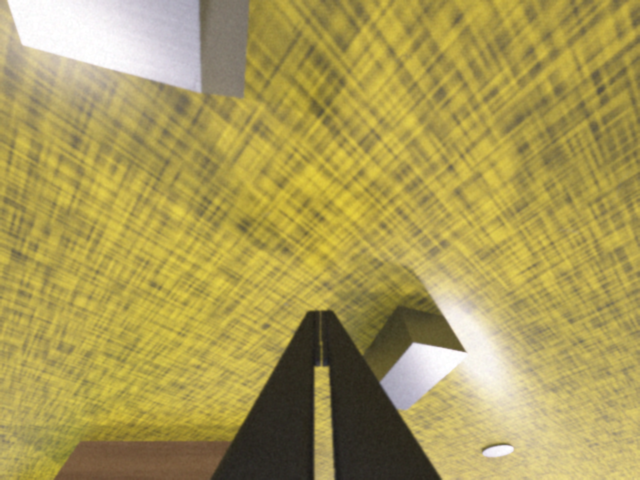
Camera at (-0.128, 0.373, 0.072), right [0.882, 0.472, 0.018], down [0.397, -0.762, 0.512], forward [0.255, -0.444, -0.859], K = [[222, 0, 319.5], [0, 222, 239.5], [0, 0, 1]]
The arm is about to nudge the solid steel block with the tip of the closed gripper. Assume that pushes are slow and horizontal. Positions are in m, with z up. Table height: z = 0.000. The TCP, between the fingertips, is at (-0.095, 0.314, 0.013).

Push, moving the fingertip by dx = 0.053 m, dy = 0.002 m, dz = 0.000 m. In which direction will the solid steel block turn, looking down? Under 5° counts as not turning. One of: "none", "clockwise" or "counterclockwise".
clockwise
